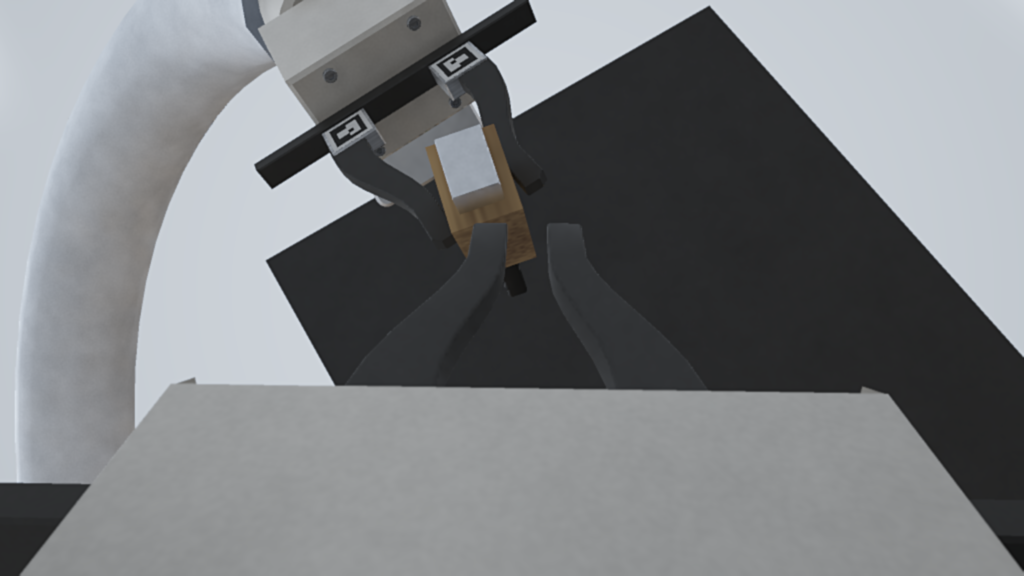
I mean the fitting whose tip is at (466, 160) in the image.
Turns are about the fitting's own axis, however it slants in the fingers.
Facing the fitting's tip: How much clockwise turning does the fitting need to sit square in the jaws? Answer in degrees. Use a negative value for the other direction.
-15
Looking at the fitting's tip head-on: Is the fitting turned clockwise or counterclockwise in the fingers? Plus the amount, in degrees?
15° clockwise
